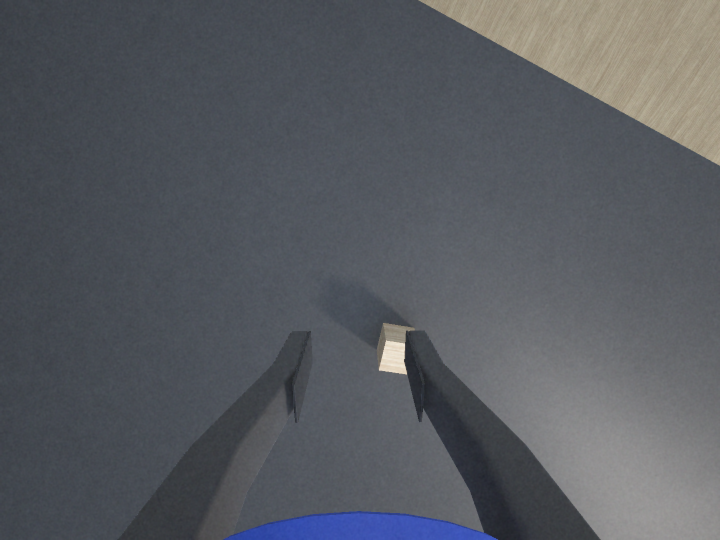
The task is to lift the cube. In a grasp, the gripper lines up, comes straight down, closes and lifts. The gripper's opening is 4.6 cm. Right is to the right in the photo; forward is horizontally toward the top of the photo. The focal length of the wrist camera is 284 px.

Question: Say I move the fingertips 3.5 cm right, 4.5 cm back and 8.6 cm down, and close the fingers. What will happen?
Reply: It's held firmly, and lifts cleanly.
